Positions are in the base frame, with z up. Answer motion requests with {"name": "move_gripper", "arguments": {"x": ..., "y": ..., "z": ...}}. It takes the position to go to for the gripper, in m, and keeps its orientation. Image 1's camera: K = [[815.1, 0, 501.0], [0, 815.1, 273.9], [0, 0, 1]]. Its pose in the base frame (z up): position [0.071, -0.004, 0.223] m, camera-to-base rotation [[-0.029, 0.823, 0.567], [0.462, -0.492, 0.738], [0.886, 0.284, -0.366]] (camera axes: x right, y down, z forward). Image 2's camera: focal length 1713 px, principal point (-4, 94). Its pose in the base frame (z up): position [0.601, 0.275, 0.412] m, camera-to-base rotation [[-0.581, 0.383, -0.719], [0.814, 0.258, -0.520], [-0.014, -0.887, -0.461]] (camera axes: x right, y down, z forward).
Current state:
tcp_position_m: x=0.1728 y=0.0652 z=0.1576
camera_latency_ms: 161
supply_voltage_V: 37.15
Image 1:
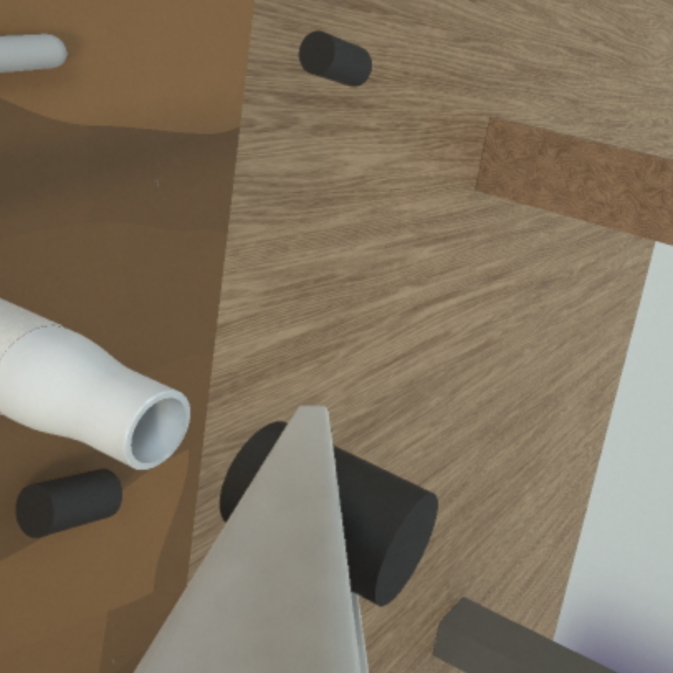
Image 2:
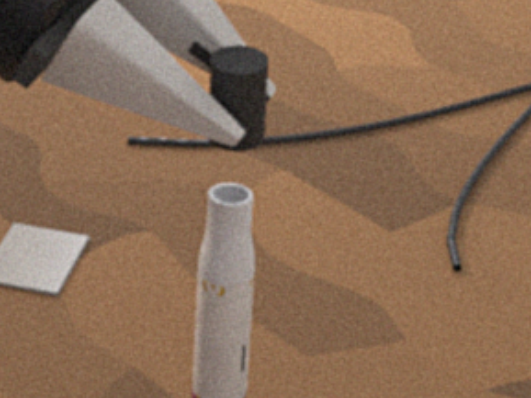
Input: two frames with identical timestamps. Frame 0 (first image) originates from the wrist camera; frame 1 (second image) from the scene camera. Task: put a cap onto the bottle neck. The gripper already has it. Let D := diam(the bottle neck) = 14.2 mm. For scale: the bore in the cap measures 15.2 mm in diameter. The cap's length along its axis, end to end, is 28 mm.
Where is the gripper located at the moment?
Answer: x=0.1728 y=0.0652 z=0.1576

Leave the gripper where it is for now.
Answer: {"name": "move_gripper", "arguments": {"x": 0.1728, "y": 0.0652, "z": 0.1576}}

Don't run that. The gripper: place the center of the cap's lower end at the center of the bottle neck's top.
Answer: {"name": "move_gripper", "arguments": {"x": 0.1732, "y": 0.0645, "z": 0.1367}}
